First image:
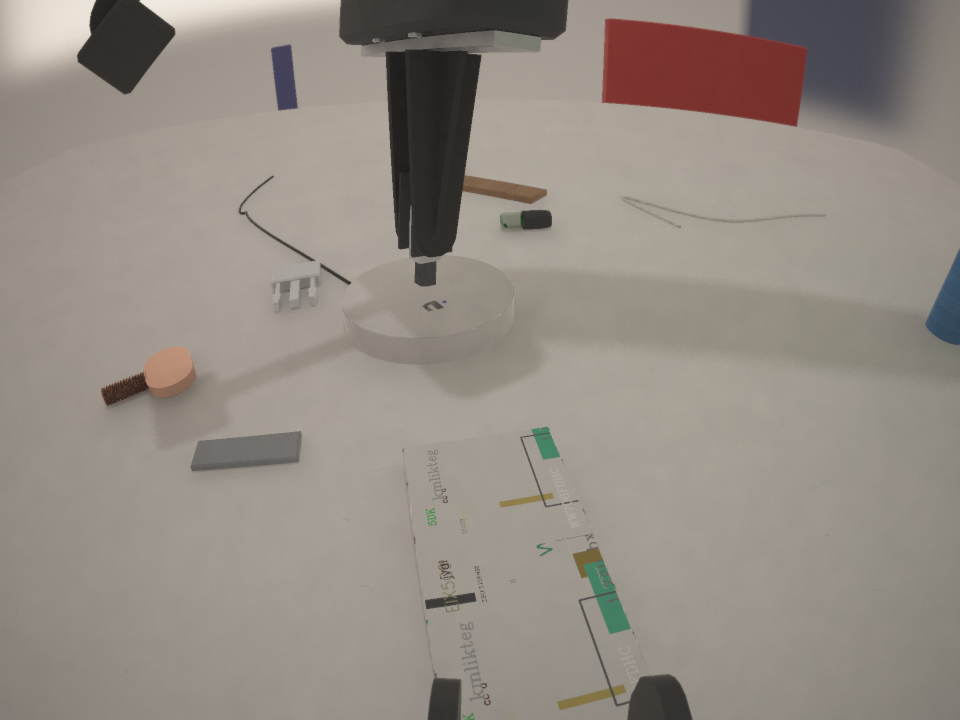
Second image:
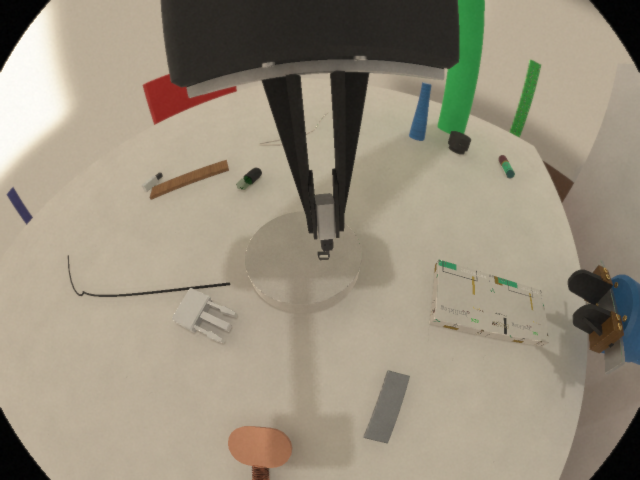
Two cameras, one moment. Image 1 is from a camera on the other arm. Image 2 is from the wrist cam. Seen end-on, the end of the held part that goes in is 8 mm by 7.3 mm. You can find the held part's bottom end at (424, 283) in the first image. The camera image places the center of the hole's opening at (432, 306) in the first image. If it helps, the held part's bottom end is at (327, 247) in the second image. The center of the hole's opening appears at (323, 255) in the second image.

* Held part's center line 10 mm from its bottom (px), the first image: (425, 263)
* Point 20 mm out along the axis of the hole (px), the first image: (429, 269)
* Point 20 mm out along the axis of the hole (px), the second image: (323, 237)
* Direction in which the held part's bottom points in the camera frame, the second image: [0.07, 0.75, 0.65]
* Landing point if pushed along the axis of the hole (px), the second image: (327, 260)
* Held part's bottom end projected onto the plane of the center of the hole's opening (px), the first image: (426, 310)
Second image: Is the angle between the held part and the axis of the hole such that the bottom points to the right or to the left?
Right
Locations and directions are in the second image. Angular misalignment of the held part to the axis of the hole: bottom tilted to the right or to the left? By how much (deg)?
Right, 3°
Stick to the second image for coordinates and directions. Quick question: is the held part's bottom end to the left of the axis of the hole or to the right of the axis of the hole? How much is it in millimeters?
Right, 2 mm
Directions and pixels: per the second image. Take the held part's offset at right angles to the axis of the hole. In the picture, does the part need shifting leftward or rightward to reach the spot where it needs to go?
It needs shifting leftward.
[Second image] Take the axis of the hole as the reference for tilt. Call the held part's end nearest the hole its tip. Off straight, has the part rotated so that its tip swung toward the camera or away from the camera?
Toward the camera
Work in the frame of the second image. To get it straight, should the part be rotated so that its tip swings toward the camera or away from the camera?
Away from the camera
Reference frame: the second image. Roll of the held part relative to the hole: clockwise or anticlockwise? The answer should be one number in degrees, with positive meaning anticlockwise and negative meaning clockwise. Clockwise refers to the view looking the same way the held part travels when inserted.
4
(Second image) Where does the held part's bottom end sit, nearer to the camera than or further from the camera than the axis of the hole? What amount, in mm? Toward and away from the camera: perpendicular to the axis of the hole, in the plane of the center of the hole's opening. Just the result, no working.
Nearer, 4 mm
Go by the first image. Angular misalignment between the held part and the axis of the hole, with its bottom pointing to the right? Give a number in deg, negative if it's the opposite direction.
-5
